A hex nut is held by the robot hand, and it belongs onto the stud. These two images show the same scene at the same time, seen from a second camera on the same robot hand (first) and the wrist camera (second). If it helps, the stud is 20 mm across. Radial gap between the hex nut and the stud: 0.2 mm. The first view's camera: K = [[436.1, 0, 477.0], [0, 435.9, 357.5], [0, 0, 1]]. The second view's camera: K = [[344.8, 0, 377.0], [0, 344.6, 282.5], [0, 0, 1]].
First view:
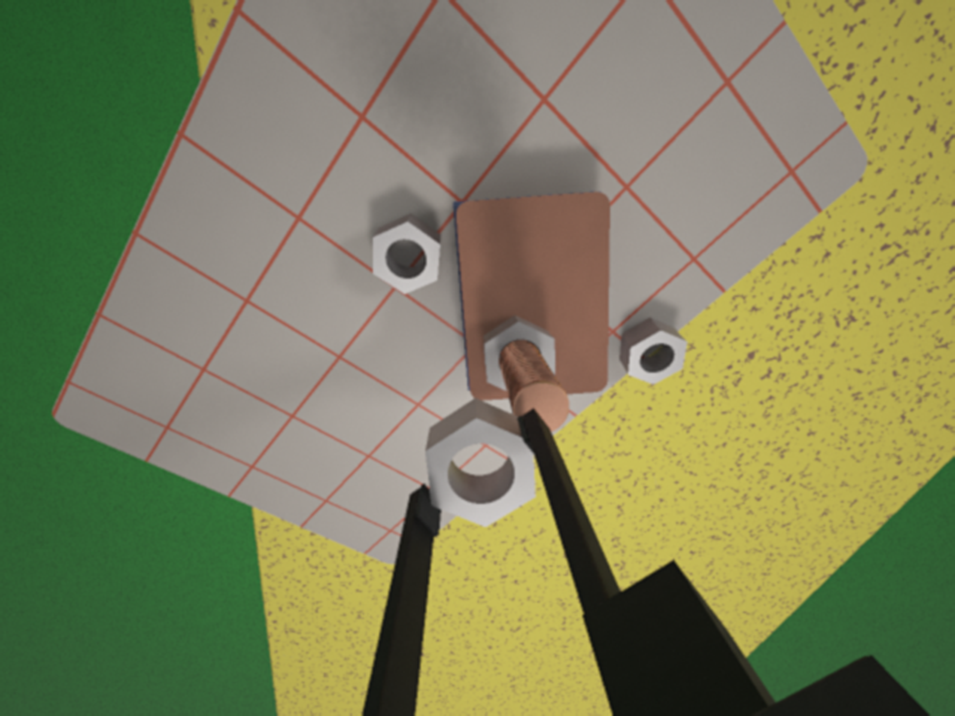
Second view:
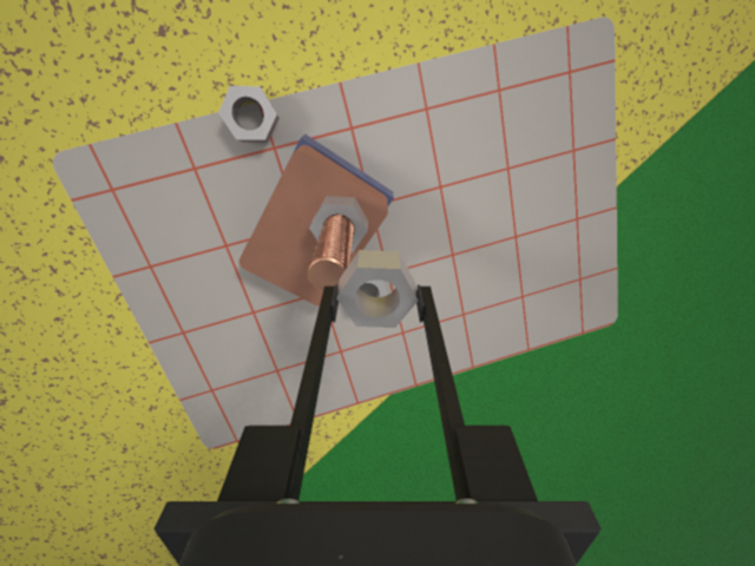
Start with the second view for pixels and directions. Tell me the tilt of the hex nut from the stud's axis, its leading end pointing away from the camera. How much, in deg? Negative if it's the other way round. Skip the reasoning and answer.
0.0
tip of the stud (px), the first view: [541, 408]
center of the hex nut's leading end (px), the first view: [479, 448]
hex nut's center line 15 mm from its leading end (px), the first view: [481, 471]
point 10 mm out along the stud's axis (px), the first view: [546, 421]
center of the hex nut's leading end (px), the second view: [377, 279]
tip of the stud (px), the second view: [327, 275]
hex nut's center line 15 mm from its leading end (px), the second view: [377, 296]
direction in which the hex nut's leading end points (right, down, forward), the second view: [0.00, -0.52, 0.85]
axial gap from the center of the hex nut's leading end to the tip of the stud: 1.1 mm
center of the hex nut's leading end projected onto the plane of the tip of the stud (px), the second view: [377, 278]
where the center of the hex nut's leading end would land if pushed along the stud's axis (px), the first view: [479, 446]
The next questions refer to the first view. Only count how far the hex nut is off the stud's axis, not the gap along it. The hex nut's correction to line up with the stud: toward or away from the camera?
Toward
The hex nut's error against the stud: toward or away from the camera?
Away
